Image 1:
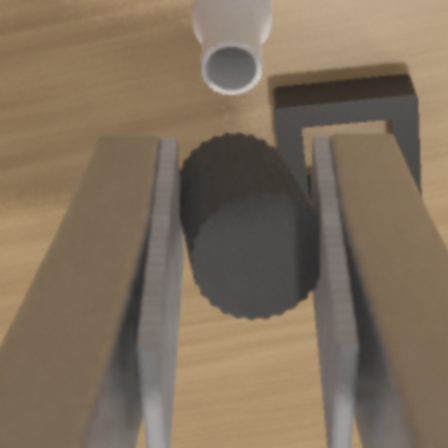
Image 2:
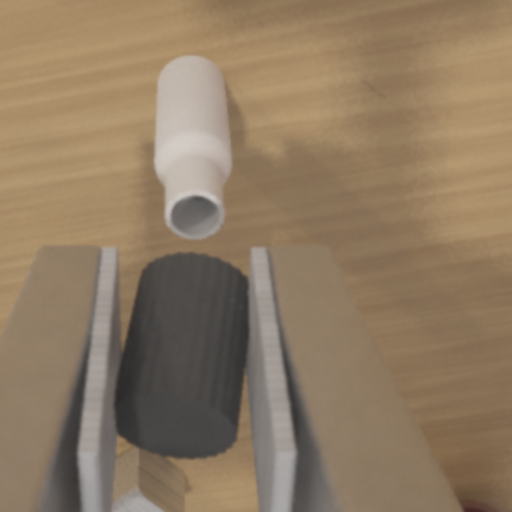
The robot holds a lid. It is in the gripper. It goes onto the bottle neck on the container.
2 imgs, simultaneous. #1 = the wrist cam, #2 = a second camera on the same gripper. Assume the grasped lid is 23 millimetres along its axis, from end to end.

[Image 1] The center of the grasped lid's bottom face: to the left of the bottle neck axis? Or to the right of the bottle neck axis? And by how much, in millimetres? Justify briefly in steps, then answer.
Leading end at x=233, y=187, bottle neck at x=231, y=68
Gap along the axis ≈ 26.9 mm
Pushed straight on, it lands at x=233, y=93
Its miss has a component of 2.6 px to the right
Scale that way ≈ 5.75 px/mm
Offset = 2.6 / 5.75 = 0.5 mm
Answer: 0.5 mm right

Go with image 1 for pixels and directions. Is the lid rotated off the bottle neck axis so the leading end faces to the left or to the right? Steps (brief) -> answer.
Leading end at x=233, y=187
20 mm back along its center line: x=255, y=246
If it were straight, that would be at x=232, y=280
The difference has a component of 22.5 px to the right
At about 7.67 px/mm, that's 22.5 / 7.67 = 2.9 mm
Its rear end leans asin(2.9 / 20) = 8° that way, so its leading end points to the left
Answer: Left

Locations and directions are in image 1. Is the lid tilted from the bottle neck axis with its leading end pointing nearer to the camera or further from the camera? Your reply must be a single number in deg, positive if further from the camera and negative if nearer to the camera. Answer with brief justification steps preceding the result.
Leading end at x=233, y=187
20 mm back along its center line: x=255, y=246
If it were straight, that would be at x=232, y=280
The difference has a component of 30.3 px nearer to the camera
At about 5.9 px/mm, that's 30.3 / 5.9 = 5.1 mm
Its rear end leans asin(5.1 / 20) = 15° that way, so its leading end points further from the camera
Answer: 15

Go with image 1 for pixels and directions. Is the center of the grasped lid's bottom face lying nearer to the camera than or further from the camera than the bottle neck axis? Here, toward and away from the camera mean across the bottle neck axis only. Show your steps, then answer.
Image 1: leading end at x=233, y=187, bottle neck at x=231, y=68
Image 2: leading end at x=196, y=288, bottle neck at x=195, y=215
Let g be the gap along the axis, d the offset away from image 1's camera, and s the offset to the right in image 1
s ≈ 0.5 mm
In image 1 it looks 17.8 mm out along the axis: 0.5 g + 0.87 d = 17.8
In image 2 it looks 11.0 mm out along the axis: 0.57 g - 0.82 d - 0.05 s = 11.0
Solving: g = 26.7 mm, d = 5.1 mm
Answer: Further
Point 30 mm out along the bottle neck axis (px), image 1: x=230, y=172
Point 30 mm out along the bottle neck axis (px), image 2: x=198, y=327
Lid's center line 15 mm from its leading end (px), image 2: x=181, y=374
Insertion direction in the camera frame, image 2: [0.01, -0.50, 0.86]
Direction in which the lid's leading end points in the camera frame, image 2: [0.16, -0.70, 0.70]
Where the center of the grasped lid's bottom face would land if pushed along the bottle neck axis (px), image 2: x=193, y=192
